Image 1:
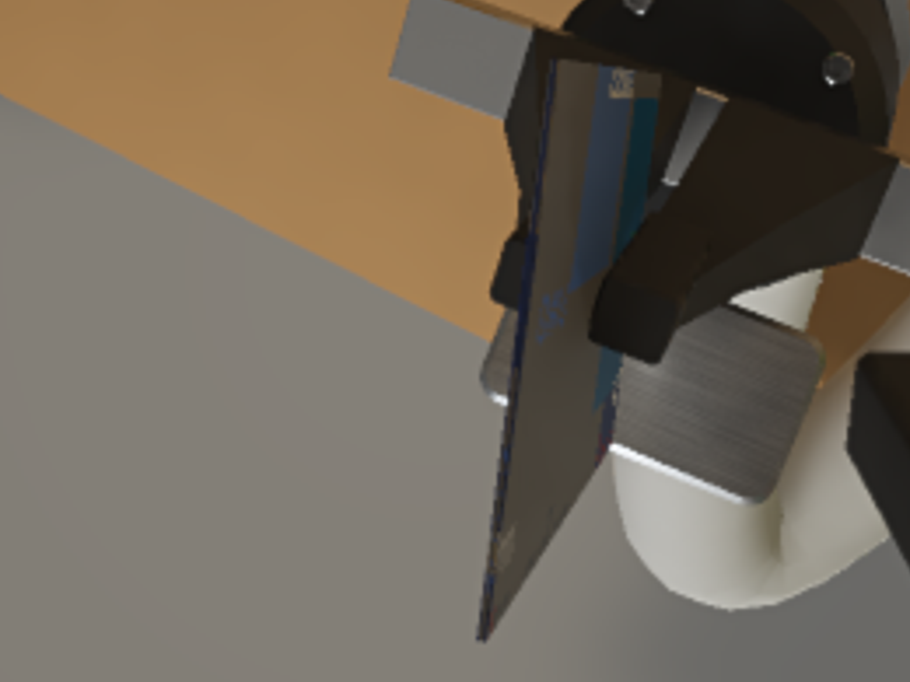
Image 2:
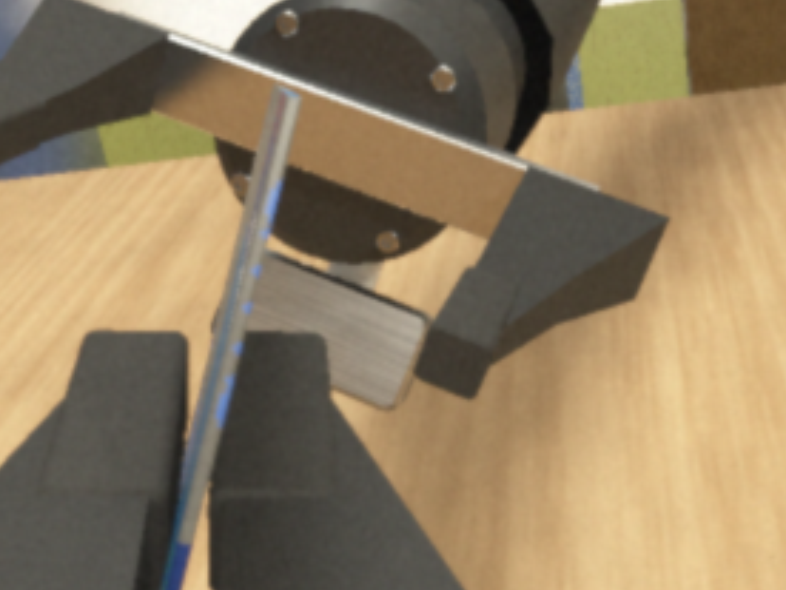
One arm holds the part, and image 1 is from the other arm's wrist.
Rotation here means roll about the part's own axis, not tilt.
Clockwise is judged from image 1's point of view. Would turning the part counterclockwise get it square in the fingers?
No
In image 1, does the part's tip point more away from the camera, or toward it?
Toward
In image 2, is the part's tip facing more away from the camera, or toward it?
Away
